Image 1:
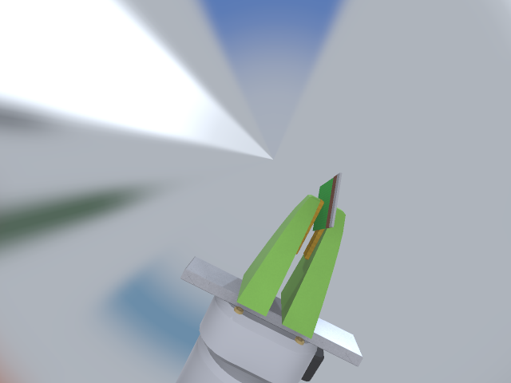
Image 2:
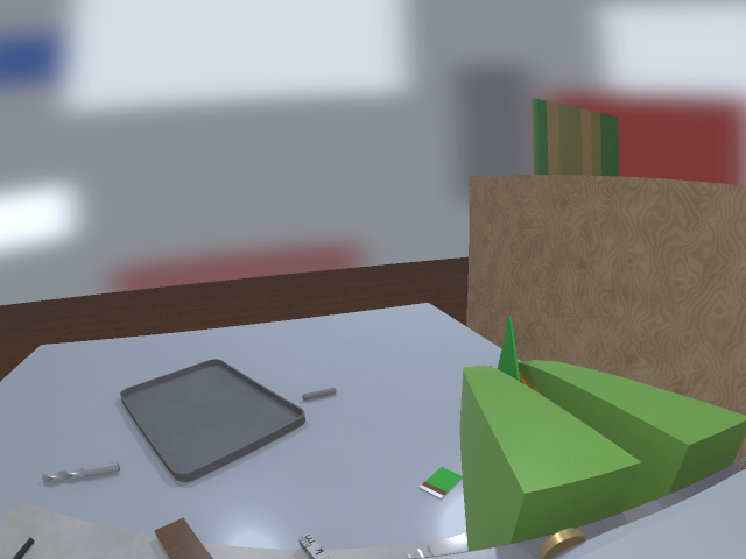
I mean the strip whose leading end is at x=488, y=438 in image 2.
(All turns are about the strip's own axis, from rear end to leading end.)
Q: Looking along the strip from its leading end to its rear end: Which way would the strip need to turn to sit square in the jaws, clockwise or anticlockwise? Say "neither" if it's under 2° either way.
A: clockwise

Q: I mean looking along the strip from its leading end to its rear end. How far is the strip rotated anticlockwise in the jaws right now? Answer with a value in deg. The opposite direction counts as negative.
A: 15.0

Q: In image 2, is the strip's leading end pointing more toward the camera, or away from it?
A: away

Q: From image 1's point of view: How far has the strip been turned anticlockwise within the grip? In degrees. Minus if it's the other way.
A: 15.0
